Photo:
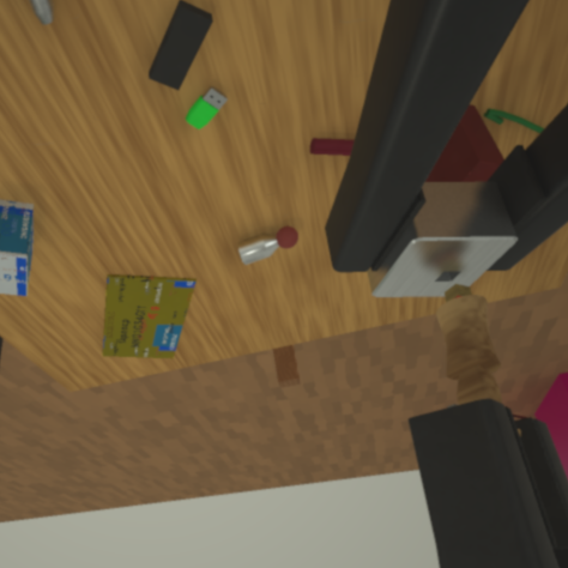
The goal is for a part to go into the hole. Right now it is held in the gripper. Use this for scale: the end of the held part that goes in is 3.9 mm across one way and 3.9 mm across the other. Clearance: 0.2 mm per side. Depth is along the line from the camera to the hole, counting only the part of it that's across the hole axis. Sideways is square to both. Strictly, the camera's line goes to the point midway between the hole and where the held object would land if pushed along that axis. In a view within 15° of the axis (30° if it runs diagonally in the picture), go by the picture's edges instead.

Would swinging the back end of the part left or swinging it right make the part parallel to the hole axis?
right
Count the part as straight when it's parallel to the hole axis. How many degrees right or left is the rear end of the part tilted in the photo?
4° left.
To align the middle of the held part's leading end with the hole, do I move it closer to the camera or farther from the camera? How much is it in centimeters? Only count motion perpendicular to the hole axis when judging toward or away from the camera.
0.35 cm closer
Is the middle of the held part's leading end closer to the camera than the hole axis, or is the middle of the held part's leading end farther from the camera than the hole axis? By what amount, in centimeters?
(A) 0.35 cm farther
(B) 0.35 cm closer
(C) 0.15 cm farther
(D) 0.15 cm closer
A
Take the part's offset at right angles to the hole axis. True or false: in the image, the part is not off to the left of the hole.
True
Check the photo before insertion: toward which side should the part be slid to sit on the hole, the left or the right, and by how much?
The left, 1.1 mm
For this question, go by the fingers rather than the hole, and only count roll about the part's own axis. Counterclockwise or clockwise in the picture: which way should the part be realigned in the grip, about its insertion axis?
clockwise
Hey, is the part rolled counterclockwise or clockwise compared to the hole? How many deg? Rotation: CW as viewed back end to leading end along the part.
Hard to tell from this view: somewhere between 33 degrees clockwise and 3 degrees clockwise. A closer look or another angle would help.
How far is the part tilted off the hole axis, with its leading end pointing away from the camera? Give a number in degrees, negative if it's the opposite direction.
5
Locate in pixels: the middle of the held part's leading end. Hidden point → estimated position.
[457, 289]
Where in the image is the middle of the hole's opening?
[447, 276]
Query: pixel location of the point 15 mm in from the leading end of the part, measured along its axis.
[467, 343]
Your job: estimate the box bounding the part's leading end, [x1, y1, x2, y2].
[444, 283, 470, 295]
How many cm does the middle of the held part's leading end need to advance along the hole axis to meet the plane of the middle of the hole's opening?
0.22 cm
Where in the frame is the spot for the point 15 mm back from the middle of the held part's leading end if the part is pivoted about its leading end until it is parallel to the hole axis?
[473, 344]
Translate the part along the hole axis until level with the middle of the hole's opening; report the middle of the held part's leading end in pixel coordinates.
[454, 281]
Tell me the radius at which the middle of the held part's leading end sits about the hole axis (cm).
0.37
